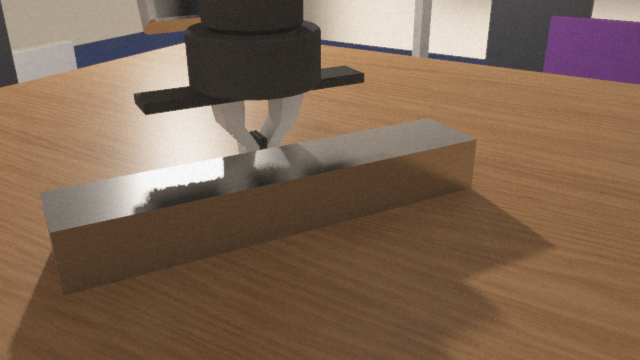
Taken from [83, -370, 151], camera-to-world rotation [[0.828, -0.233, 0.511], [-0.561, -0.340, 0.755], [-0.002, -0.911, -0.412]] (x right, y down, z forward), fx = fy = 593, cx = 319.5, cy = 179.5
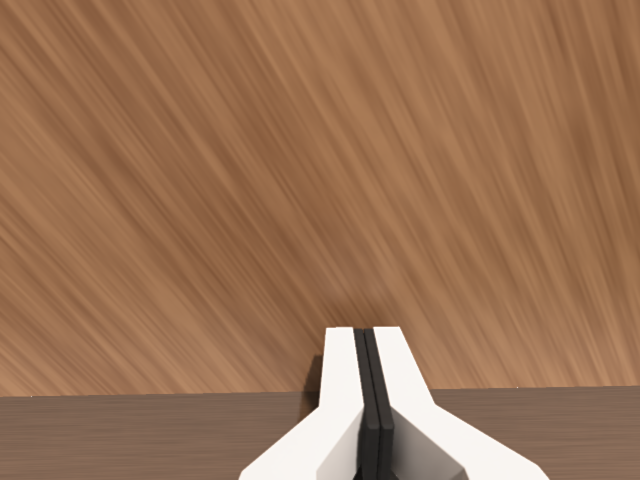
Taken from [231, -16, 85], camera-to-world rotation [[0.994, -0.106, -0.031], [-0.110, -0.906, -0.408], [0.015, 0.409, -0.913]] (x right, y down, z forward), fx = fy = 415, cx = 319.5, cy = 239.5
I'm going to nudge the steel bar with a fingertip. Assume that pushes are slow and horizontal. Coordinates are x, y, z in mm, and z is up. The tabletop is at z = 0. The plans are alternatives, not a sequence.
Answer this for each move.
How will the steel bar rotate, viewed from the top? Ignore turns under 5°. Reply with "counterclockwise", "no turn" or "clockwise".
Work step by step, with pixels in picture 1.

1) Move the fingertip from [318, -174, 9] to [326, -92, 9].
Center of mass: [281, 189]
Path: [472, 195] to [388, 148]
Looking along the push, its line passes 96 mm right of the center of mass.
Pushing on the right turns it counterclockwise.
Answer: counterclockwise

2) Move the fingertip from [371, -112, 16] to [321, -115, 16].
Center of mass: [281, 189]
Path: [459, 133] to [406, 150]
The line of the push goes through the center of mass.
That leaves almost no lever to turn it.
Answer: no turn

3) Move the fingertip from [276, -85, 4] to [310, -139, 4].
Center of mass: [281, 189]
Path: [320, 167] to [419, 184]
Looking along the push, its line passes 61 mm left of the center of mass.
Pushing on the left turns it clockwise.
Answer: clockwise

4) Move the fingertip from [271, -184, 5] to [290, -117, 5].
Center of mass: [281, 189]
Path: [422, 232] to [368, 177]
Looking along the push, its line passes 59 mm right of the center of mass.
Pushing on the right turns it counterclockwise.
Answer: counterclockwise

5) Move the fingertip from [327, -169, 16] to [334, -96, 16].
Center of mass: [281, 189]
Path: [479, 177] to [402, 137]
Looking along the push, its line passes 104 mm right of the center of mass.
Pushing on the right turns it counterclockwise.
Answer: counterclockwise

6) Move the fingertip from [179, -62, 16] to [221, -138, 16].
Center of mass: [281, 189]
Path: [155, 173] to [289, 205]
Looking along the push, its line passes 14 mm right of the center of mass.
Pushing on the right turns it counterclockwise.
Answer: counterclockwise

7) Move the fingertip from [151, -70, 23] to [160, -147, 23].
Center of mass: [281, 189]
Path: [108, 178] to [180, 233]
Looking along the push, its line passes 70 mm right of the center of mass.
Pushing on the right turns it counterclockwise.
Answer: counterclockwise
